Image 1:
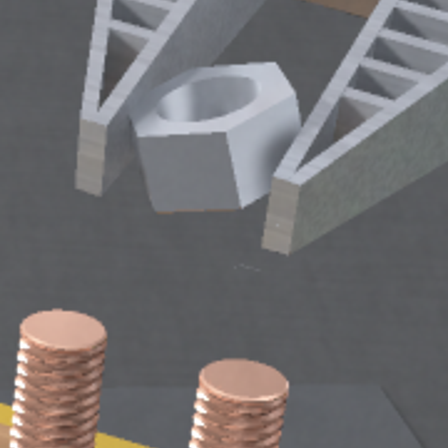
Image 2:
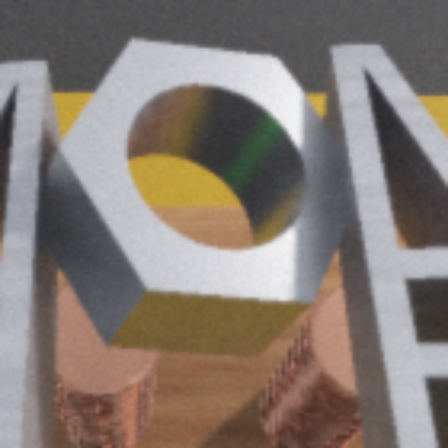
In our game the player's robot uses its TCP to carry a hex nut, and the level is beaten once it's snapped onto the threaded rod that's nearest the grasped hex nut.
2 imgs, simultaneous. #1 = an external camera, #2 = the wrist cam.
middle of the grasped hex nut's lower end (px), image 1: [223, 175]
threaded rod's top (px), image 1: [244, 378]
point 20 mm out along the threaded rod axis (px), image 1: [266, 234]
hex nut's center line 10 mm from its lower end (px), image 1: [208, 100]
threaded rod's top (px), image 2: [98, 332]
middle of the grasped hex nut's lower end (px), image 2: [171, 230]
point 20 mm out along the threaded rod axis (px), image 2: [94, 276]
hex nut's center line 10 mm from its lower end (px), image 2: [216, 164]
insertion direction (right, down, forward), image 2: [0.04, 0.44, 0.90]
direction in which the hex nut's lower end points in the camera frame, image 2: [-0.24, 0.56, 0.79]
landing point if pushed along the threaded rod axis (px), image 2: [161, 315]
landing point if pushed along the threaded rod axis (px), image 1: [197, 371]

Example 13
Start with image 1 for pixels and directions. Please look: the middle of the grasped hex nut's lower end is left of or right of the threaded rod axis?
left

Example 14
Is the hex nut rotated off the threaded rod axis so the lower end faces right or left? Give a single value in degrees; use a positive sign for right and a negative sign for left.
18

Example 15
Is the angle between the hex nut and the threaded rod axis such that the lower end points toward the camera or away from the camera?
away

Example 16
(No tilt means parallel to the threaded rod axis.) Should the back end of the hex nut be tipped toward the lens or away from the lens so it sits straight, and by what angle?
Away from the lens, 5°

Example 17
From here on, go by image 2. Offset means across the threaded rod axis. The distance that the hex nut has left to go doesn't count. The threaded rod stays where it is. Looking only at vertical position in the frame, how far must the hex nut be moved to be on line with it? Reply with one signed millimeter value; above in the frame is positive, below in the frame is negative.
-1.6 mm

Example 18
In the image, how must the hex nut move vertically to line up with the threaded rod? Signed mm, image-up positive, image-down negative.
-1.6 mm
